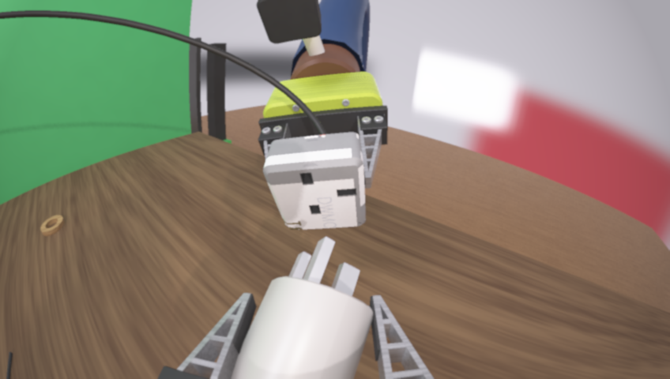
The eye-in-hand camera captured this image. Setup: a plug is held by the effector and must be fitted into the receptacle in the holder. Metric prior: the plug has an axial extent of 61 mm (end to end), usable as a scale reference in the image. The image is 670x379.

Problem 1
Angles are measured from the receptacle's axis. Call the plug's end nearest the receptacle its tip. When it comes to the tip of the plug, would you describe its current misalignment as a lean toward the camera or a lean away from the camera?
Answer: Toward

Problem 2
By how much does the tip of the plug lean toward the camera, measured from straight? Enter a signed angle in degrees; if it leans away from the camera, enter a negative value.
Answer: 4.3°

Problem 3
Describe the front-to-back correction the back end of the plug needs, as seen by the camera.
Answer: Leaning toward the camera

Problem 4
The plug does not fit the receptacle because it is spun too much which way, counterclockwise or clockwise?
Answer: clockwise

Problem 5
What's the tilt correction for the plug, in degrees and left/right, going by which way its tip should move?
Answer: 17.9° left

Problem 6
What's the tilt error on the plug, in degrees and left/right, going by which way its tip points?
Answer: 17.9° right

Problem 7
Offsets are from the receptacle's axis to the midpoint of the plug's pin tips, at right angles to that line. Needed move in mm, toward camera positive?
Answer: 3.6 mm

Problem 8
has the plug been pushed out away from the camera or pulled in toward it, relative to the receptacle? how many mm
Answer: pushed out away from the camera, 3.6 mm

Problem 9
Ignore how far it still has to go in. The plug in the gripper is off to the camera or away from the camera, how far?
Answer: Away from the camera, 3.6 mm.

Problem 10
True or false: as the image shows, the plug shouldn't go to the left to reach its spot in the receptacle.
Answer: False

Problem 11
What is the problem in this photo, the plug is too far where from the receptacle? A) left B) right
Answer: B
